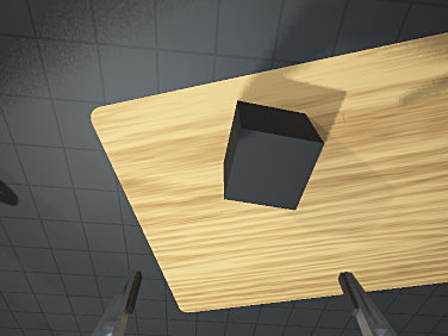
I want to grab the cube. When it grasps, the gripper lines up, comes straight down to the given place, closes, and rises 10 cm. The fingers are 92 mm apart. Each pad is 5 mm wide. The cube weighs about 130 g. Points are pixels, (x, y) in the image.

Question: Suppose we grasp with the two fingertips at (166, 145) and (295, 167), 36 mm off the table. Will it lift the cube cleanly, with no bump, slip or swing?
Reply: No.
